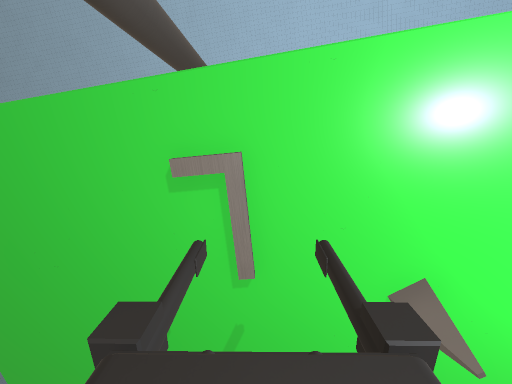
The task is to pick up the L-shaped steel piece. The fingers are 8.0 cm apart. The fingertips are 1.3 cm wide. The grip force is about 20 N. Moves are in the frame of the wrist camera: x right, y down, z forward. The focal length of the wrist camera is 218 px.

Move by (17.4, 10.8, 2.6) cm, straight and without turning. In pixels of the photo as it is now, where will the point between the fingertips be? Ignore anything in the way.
(464, 366)

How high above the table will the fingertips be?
8.8 cm

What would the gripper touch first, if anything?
Nothing
